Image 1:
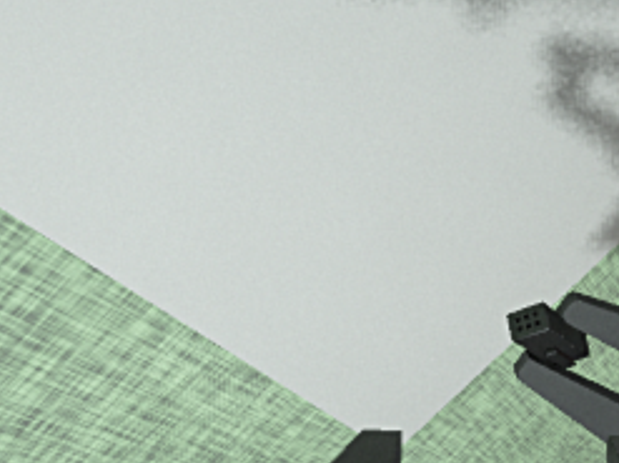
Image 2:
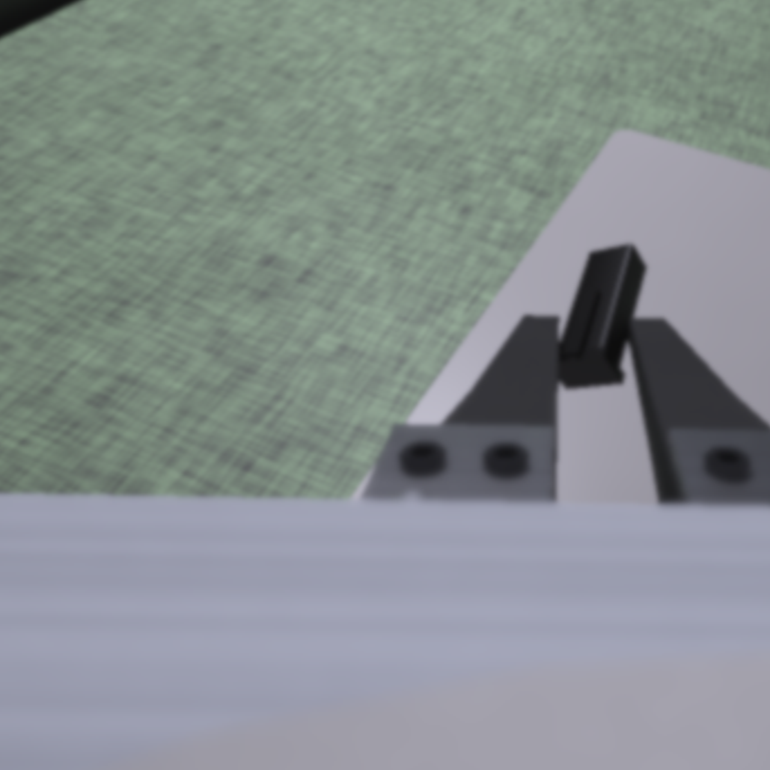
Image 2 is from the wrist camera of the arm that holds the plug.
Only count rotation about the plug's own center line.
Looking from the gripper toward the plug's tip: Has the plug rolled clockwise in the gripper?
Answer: no
